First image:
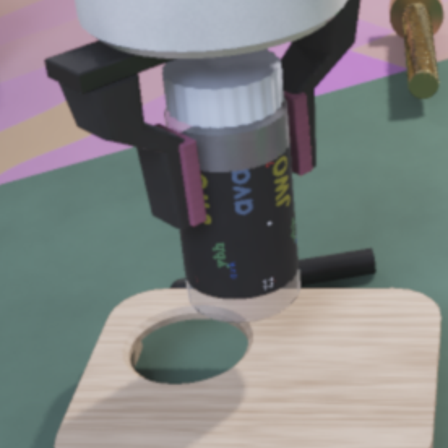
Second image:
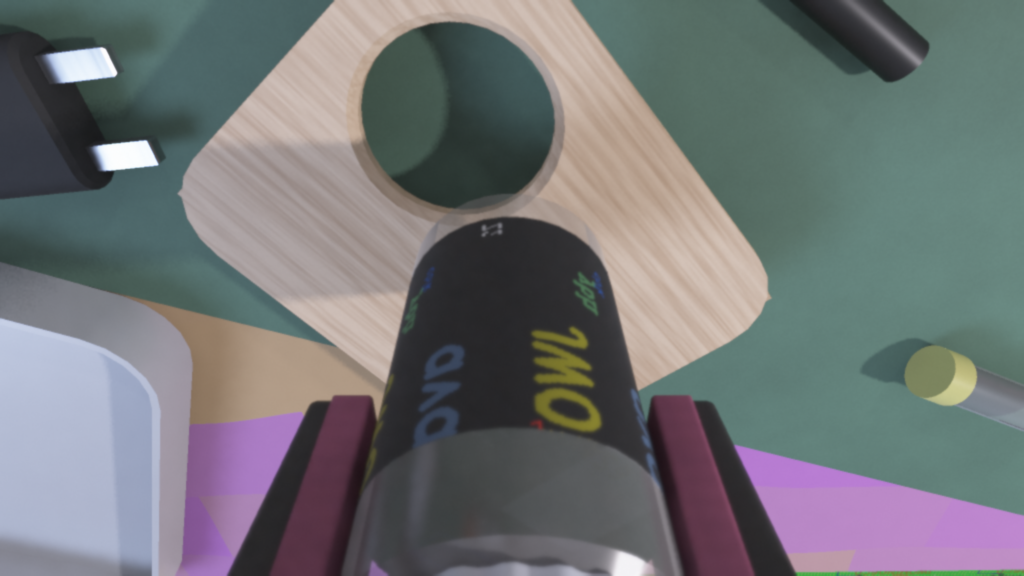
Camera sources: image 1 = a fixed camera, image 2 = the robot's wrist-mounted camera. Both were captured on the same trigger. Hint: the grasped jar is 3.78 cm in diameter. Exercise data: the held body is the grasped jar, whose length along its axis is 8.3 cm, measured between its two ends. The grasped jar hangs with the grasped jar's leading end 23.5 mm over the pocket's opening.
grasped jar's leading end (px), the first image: (244, 295)
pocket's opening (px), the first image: (188, 343)
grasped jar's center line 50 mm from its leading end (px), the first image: (231, 162)
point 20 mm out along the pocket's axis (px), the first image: (179, 296)
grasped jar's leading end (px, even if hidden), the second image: (510, 274)
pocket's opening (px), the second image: (455, 130)
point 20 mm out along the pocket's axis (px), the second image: (443, 169)
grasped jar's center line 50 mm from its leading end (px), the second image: (511, 487)
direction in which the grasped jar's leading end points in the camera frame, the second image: [-0.01, -0.58, 0.82]
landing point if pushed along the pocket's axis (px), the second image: (514, 218)
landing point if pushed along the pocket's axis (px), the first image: (252, 350)
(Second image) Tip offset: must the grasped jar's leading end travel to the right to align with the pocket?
no
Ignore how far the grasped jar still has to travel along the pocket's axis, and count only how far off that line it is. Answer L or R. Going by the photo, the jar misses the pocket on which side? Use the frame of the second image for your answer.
R
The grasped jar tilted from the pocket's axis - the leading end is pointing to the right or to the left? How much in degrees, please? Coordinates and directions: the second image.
left, 2 degrees
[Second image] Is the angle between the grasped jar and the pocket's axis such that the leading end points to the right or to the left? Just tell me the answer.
left
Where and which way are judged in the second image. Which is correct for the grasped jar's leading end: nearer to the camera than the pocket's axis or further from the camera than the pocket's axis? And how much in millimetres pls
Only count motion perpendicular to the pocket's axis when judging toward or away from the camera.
further, 18.3 mm
